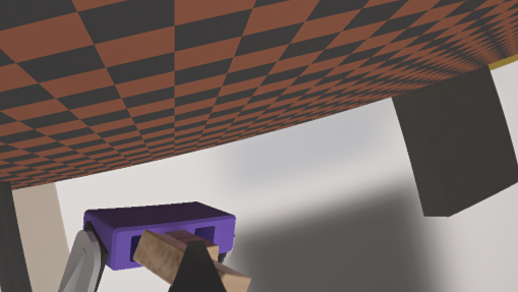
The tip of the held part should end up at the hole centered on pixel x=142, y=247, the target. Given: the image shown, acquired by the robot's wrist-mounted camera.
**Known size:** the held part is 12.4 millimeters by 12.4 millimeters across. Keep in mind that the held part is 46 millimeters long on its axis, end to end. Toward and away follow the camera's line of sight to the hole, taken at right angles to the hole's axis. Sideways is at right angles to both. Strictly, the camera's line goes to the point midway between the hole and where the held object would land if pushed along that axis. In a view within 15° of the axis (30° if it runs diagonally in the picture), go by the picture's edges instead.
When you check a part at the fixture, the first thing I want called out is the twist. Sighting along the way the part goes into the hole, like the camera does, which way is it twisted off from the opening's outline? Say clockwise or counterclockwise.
clockwise

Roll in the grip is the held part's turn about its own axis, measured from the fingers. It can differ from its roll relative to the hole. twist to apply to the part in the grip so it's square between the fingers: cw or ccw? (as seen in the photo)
ccw

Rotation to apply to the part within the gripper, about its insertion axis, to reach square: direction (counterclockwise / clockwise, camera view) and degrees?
counterclockwise, 28.3°

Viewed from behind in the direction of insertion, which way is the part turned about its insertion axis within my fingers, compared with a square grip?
Clockwise

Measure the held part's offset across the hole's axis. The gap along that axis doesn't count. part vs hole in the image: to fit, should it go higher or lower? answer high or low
low

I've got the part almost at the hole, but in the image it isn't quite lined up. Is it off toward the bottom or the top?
top

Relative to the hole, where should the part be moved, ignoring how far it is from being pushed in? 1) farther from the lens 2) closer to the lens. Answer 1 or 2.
1

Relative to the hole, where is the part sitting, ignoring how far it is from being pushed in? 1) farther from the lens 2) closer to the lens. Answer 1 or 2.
2
